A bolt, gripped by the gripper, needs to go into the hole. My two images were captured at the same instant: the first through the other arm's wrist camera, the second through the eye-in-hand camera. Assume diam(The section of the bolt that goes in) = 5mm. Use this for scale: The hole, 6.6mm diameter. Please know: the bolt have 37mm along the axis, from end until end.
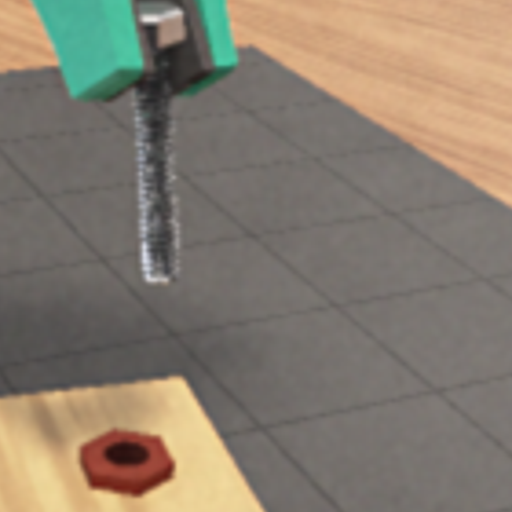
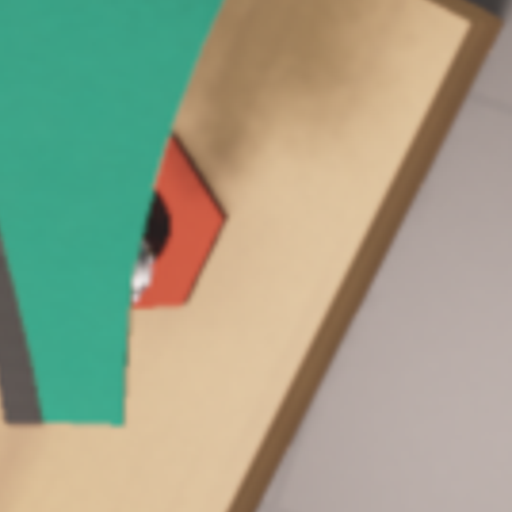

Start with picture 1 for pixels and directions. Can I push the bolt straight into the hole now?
Not yet. Tilt the bolt's back end 5.0° right, pivoting on its leading end. Shift the bolt 4 mm left and 3 mm towards the camera. Then guide it straight in.
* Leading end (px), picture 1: (162, 276)
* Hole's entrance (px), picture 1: (126, 454)
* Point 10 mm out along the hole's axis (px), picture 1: (128, 391)
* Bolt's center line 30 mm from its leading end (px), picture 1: (150, 61)
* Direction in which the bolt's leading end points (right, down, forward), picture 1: [0.06, 0.92, 0.38]
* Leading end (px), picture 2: (114, 265)
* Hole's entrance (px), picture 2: (127, 224)
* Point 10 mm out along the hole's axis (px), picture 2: (94, 236)
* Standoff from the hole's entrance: 26 mm
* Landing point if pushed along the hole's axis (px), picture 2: (197, 228)
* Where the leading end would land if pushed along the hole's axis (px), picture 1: (154, 442)
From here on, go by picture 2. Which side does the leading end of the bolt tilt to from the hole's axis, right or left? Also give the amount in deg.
Hard to tell from this view: probably between 3.0° left and 26.0° right. I'd look again from closer, or from another side.
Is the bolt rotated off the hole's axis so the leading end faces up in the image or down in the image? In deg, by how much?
Can't tell exactly from this view: somewhere between 19.0° up and 9.0° down. I'd look again from closer, or from another side.
